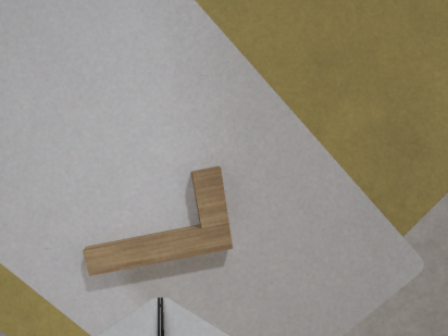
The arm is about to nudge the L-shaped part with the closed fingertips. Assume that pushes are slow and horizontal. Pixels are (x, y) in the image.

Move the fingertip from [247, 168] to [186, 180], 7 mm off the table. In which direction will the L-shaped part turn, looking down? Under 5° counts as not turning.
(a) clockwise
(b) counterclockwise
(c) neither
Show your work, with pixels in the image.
In the image, it goes mostly left.
The center of mass is at [171, 234].
The push's line passes above the center of mass.
Pushing left, above the center of mass, turns it counterclockwise.
Answer: b
